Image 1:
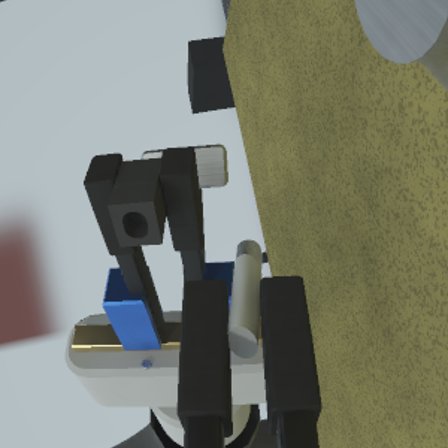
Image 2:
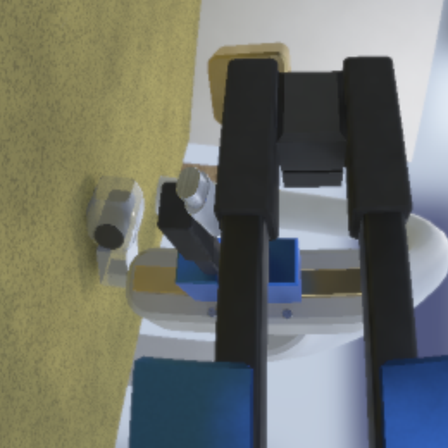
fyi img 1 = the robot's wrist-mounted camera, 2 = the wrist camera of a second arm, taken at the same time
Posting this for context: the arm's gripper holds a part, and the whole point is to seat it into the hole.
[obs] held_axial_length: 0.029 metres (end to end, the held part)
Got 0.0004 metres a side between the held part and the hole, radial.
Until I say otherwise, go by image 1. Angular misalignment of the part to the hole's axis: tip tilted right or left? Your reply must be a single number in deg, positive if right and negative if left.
5.6
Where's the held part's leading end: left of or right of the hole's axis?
Right
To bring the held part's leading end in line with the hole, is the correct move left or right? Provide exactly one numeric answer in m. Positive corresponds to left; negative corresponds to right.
0.0314
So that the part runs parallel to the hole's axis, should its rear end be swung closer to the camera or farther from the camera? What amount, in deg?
1.0° closer
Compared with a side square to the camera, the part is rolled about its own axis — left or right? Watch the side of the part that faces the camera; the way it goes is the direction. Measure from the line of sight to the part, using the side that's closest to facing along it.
Left
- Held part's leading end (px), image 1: (249, 251)
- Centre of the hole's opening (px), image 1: (135, 225)
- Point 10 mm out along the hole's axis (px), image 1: (130, 249)
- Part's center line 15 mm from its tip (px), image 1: (246, 295)
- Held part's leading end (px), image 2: (188, 182)
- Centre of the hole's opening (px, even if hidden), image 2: (312, 155)
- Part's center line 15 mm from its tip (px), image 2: (205, 202)
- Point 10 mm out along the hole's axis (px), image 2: (312, 172)
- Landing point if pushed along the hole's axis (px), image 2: (177, 164)
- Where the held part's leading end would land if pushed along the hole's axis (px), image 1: (248, 224)
